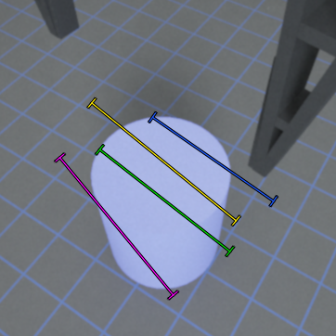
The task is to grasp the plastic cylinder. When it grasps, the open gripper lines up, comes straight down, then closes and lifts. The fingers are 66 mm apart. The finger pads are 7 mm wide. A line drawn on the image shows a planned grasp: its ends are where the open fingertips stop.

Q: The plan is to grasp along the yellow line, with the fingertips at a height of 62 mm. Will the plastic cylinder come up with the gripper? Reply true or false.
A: false
